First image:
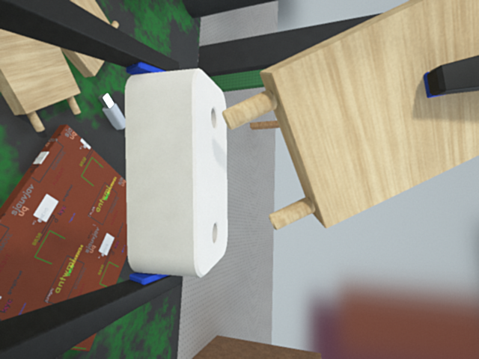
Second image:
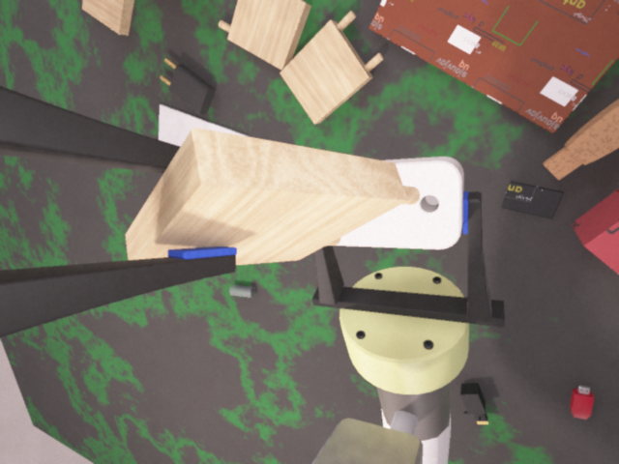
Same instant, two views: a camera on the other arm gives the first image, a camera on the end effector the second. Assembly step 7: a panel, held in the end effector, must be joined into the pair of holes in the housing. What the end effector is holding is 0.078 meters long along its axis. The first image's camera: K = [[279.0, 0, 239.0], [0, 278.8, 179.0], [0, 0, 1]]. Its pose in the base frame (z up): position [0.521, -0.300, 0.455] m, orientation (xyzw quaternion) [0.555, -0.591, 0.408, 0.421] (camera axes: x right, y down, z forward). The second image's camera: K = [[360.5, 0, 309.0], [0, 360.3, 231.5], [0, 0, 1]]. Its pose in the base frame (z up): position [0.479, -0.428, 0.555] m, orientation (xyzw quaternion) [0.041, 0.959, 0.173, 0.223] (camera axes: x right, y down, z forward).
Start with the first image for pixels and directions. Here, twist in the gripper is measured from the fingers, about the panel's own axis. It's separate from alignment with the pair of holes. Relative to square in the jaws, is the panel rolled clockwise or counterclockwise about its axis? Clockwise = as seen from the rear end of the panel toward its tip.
counterclockwise

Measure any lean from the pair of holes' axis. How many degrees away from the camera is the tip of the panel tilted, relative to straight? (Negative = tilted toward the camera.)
-13°

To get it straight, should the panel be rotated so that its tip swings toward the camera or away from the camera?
Away from the camera

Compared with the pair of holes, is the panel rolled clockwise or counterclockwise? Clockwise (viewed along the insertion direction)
counterclockwise

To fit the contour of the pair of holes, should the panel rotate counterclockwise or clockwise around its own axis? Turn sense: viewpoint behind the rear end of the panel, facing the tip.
clockwise

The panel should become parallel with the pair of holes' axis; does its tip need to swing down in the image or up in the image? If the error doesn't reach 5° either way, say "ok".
up

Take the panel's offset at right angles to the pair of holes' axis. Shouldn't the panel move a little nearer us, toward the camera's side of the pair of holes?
No
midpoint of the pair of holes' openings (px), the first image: (215, 175)
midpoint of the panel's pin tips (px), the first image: (250, 176)
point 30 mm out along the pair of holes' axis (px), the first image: (304, 175)
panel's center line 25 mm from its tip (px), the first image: (320, 143)
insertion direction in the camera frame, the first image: [-0.98, 0.00, 0.22]
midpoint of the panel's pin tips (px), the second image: (370, 219)
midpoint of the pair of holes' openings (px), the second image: (378, 204)
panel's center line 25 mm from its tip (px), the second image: (321, 218)
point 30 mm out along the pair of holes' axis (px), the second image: (355, 222)
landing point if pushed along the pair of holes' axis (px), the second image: (379, 211)
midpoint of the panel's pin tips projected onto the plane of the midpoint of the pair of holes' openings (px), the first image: (212, 176)

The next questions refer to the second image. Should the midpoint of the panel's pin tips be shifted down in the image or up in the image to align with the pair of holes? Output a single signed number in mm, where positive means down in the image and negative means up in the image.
-2.9

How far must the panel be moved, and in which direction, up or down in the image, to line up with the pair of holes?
2.9 mm up
